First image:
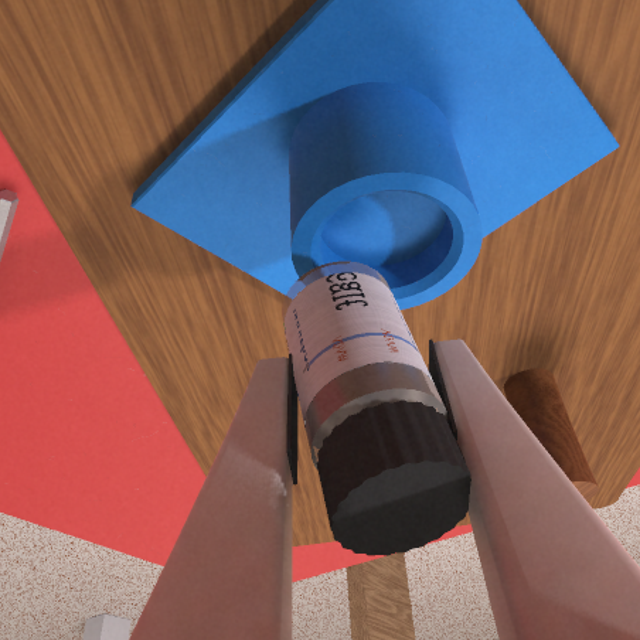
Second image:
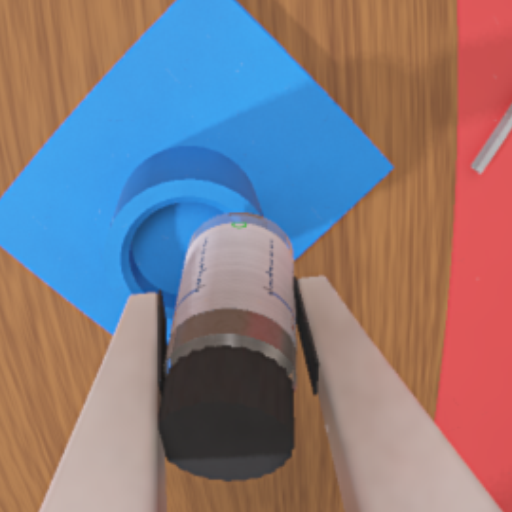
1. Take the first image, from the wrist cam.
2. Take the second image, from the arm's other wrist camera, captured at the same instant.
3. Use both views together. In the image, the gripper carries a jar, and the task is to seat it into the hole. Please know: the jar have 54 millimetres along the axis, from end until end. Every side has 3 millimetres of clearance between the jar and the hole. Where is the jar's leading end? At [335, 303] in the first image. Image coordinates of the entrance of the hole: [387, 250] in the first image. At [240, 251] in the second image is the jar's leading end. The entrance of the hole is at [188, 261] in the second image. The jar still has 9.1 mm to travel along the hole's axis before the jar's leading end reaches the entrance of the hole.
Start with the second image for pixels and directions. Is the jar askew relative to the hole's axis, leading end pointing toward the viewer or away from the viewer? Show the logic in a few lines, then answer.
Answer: If it were straight, the jar would be seen about 24° from end-on
It's seen about 36° from end-on
Its tail end leans 36 - 24 = 12° away from the viewer, so its leading end points toward the viewer
So: Toward
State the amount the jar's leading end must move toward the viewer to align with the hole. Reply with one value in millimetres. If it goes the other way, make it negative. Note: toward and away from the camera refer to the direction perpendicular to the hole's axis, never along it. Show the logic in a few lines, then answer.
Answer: The second image: leading end at [240, 251], hole at [188, 261]
The first image: leading end at [335, 303], hole at [387, 250]
Let g be the gap along the axis, d the offset away from the second image's camera, and s the offset to the right in the second image
s ≈ 12.6 mm
In the second image it looks -2.2 mm out along the axis: 0.42 g + 0.9 d - 0.09 s = -2.2
In the first image it looks 9.3 mm out along the axis: 0.71 g - 0.7 d - 0.08 s = 9.3
Solving: g = 9.1 mm, d = -5.5 mm
So: -5.5
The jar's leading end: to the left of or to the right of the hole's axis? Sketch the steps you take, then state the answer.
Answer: Leading end at [240, 251], hole at [188, 261]
Gap along the axis ≈ 9.1 mm
Pushed straight in, it lands at [237, 236]
Its miss has a component of 51.3 px to the right
Scale that way ≈ 4.06 px/mm
Offset = 51.3 / 4.06 = 12.6 mm
So: Right
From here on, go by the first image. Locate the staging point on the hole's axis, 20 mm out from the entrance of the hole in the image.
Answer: [399, 320]
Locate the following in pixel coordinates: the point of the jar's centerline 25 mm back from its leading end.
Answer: [362, 381]
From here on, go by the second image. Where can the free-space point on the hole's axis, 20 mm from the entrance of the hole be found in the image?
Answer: [189, 300]
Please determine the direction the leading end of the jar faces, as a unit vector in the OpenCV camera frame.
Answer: [0.04, -0.58, 0.81]
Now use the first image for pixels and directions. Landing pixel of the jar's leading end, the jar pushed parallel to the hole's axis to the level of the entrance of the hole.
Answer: [333, 272]
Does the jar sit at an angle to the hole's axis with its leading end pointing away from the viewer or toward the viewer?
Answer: Away
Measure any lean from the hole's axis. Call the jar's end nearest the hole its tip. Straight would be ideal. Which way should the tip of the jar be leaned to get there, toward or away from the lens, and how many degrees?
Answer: Toward the lens, 11°
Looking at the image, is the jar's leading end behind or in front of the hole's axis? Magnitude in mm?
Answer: 4.9 mm behind
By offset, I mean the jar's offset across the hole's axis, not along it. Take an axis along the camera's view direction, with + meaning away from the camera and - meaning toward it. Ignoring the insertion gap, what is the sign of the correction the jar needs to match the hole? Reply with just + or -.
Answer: -
